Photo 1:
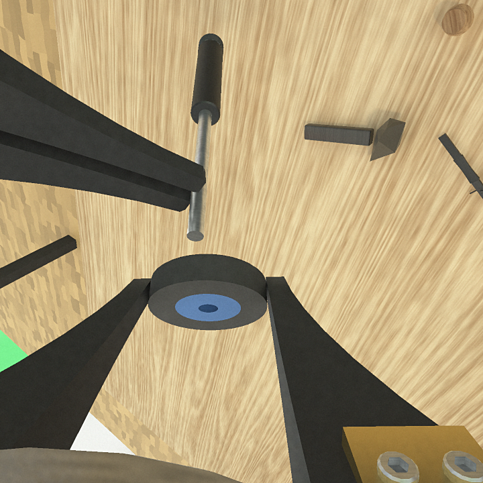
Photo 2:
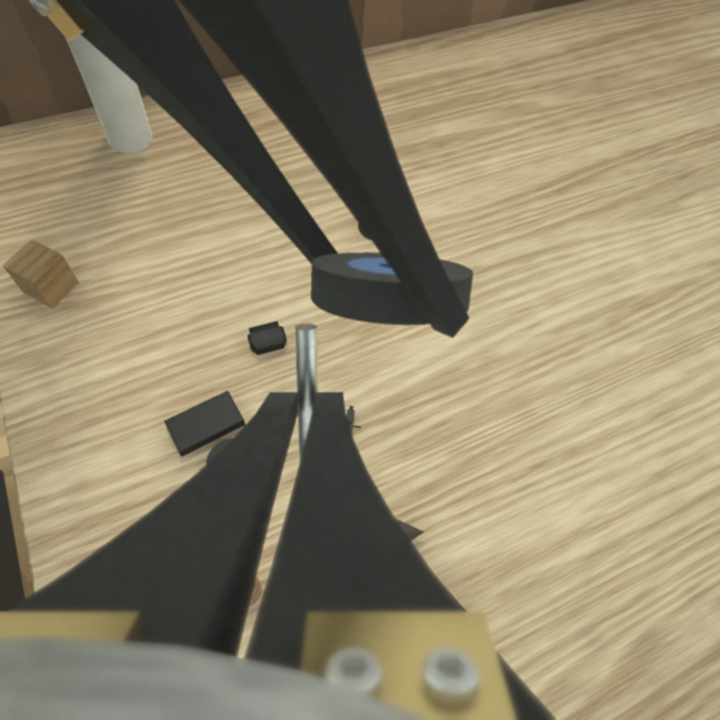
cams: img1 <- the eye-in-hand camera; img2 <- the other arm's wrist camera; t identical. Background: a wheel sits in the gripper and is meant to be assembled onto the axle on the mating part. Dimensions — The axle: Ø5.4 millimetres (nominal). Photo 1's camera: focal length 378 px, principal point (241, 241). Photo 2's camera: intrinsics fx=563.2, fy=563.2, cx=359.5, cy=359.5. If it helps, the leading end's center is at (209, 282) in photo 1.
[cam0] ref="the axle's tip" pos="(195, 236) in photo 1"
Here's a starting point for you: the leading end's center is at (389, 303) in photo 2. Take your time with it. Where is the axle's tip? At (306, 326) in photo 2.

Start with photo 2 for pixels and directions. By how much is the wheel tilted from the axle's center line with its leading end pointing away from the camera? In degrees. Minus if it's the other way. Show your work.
Leading end at (389, 303)
10 mm back along its center line: (392, 266)
If it were straight, that would be at (390, 266)
The difference has a component of 0.3 px away from the camera
At about 0.86 px/mm, that's 0.3 / 0.86 = 0.3 mm
Its tail end leans asin(0.3 / 10) = 2° that way, so its leading end points towards the camera
=> -2

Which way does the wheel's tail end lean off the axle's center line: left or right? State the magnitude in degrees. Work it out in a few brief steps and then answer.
Leading end at (389, 303)
10 mm back along its center line: (392, 266)
If it were straight, that would be at (390, 266)
The difference has a component of 1.7 px right
At about 3.82 px/mm, that's 1.7 / 3.82 = 0.4 mm
Its tail end leans asin(0.4 / 10) = 2° that way, so its leading end points left
=> Right, 2°

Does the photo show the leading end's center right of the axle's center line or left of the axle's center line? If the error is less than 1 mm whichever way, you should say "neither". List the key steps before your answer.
Leading end at (389, 303), axle at (306, 326)
Gap along the axis ≈ 1.3 mm
Pushed straight on, it lands at (389, 308)
Its miss has a component of 82.7 px right
Scale that way ≈ 3.93 px/mm
Offset = 82.7 / 3.93 = 21.0 mm
=> Right

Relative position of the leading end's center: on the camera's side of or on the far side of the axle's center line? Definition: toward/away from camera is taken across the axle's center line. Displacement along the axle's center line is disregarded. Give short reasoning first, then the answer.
Photo 2: leading end at (389, 303), axle at (306, 326)
Photo 1: leading end at (209, 282), axle at (195, 236)
Let g be the gap along the axis, d the offset away from photo 2's camera, and s the offset to the right in photo 2
s ≈ 21.1 mm
In photo 2 it looks 5.7 mm out along the axis: 0.95 g + 0.31 d - 0.03 s = 5.7
In photo 1 it looks 6.6 mm across the axis (right is positive): 0.92 d - 0.4 s = 6.6
Solving: g = 1.3 mm, d = 16.3 mm
=> Far side

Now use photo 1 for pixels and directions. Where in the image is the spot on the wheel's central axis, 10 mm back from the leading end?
(208, 307)

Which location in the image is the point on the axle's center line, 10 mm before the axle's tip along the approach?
(193, 262)

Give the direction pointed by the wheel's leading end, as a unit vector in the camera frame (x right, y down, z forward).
[-0.01, -0.83, 0.56]

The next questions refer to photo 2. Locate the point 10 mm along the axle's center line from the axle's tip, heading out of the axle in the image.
(304, 286)

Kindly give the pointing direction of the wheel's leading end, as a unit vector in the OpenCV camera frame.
[-0.06, 0.94, 0.34]

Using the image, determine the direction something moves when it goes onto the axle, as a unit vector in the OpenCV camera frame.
[-0.01, 0.93, 0.37]

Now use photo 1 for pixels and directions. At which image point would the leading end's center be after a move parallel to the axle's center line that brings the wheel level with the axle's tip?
(209, 280)

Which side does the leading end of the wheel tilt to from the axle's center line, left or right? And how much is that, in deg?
Left, 1°

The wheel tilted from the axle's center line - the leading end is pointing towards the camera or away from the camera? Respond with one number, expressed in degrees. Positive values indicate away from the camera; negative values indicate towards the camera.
-3

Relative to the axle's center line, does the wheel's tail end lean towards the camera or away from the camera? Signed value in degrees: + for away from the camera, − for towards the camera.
3
